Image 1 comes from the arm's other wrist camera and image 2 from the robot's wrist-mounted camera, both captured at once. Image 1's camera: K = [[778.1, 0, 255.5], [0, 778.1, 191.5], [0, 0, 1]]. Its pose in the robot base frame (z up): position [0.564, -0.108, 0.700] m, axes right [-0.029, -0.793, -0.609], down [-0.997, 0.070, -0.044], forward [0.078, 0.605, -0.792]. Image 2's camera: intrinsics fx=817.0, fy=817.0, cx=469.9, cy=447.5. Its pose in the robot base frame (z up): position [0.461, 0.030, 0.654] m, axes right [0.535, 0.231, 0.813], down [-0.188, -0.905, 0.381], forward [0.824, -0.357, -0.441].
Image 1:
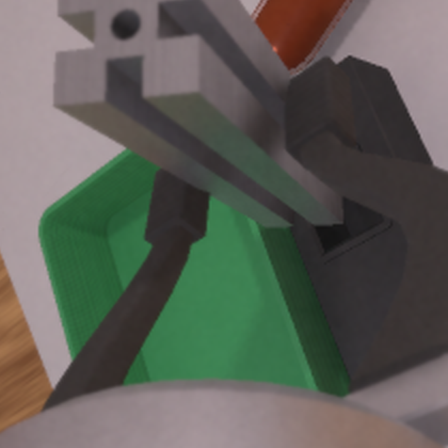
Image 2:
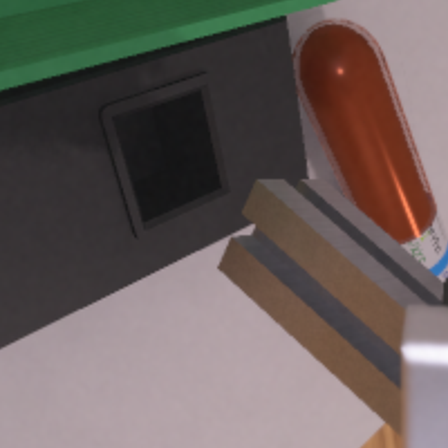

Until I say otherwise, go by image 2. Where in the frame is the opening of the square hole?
(176, 157)

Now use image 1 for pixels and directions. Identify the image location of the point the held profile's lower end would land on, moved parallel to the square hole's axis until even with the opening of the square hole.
(355, 191)

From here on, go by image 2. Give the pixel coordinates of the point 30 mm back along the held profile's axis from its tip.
(379, 318)

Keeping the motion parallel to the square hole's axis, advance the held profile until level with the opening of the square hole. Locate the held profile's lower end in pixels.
(184, 190)

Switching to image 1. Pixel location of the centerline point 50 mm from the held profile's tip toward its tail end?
(249, 137)

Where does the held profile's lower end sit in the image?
(303, 187)

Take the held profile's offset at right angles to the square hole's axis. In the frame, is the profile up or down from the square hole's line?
It's up from the line in the frame.

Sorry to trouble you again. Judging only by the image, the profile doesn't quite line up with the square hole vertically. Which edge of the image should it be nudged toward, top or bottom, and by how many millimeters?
Bottom, 3.7 mm

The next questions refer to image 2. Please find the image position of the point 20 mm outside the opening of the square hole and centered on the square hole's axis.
(243, 180)

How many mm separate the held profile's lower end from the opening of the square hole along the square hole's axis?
26.1 mm

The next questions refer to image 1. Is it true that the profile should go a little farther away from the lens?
Yes

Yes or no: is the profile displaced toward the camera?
Yes

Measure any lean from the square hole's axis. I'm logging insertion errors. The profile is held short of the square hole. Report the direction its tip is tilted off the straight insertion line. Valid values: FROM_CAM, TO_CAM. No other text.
FROM_CAM

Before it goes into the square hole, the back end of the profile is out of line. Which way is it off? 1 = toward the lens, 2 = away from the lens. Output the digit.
1

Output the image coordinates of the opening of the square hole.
(336, 203)

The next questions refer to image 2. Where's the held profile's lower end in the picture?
(271, 222)

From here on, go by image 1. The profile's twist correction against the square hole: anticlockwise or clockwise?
The twist correction is anticlockwise.

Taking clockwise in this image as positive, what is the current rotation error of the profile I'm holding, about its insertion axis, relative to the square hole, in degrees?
+22°

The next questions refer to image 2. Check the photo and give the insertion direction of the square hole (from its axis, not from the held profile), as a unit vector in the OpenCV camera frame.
[-0.81, -0.38, 0.44]

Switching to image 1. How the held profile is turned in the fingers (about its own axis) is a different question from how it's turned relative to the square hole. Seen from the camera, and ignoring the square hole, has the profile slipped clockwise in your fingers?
Yes

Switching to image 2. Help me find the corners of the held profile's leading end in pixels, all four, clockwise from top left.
(256, 178), (323, 178), (284, 259), (217, 268)

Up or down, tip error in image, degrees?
Up 20°

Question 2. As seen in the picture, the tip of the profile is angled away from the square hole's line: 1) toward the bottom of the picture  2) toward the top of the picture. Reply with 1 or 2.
2

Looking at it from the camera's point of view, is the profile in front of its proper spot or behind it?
behind
